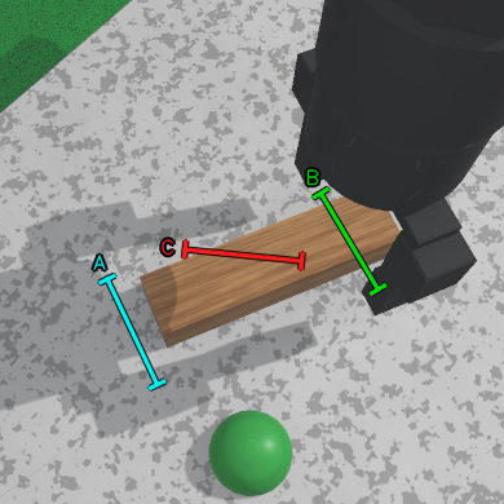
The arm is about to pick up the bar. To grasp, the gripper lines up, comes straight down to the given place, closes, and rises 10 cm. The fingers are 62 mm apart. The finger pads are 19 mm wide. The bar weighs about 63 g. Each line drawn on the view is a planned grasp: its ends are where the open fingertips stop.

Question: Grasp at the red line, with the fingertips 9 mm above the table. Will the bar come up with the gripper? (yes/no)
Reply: no
